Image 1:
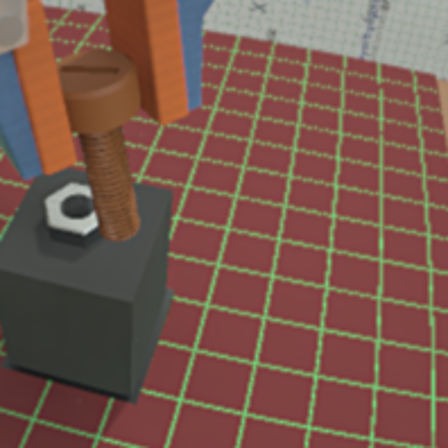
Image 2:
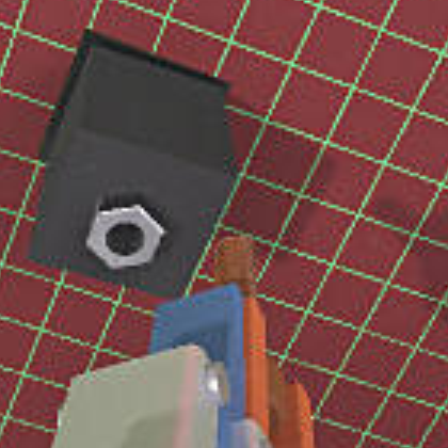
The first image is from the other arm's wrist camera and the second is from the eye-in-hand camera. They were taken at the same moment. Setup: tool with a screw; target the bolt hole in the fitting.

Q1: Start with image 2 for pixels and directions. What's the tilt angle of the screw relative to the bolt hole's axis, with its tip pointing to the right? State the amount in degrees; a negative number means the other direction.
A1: 6
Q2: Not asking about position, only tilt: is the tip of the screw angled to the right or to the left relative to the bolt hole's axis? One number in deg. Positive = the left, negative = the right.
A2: -6
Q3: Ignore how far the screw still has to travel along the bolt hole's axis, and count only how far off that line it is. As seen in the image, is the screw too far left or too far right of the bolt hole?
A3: Too far right
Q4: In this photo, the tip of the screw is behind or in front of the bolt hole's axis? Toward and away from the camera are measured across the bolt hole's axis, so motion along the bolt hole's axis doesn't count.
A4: In front
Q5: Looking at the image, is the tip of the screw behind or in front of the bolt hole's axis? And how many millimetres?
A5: In front, 7.1 mm
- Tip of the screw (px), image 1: (119, 227)
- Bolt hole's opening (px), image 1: (77, 206)
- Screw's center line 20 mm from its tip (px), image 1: (102, 144)
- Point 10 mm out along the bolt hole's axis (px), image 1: (75, 174)
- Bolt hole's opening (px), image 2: (125, 239)
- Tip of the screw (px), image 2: (235, 250)
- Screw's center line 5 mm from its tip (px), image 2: (235, 270)
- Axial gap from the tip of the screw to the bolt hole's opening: 15.5 mm
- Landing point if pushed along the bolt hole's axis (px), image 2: (228, 202)
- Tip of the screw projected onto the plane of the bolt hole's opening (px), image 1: (119, 277)
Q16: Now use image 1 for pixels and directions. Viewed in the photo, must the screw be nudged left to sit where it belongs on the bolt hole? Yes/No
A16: Yes
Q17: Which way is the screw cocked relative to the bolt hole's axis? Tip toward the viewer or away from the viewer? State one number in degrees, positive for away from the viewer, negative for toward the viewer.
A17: -5
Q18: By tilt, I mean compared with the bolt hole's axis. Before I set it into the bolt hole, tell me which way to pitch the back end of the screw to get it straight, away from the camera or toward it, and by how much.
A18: Toward the camera by 5°
